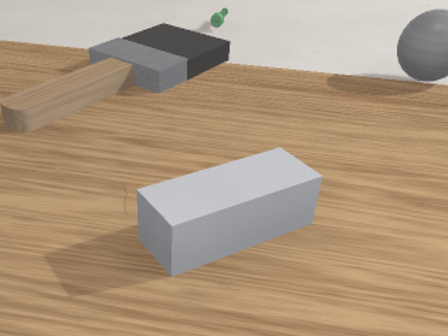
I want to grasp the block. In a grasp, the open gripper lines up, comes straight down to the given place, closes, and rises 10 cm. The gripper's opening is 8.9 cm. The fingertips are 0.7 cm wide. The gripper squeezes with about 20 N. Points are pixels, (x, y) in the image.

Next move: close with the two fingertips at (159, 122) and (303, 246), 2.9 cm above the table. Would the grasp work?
No.
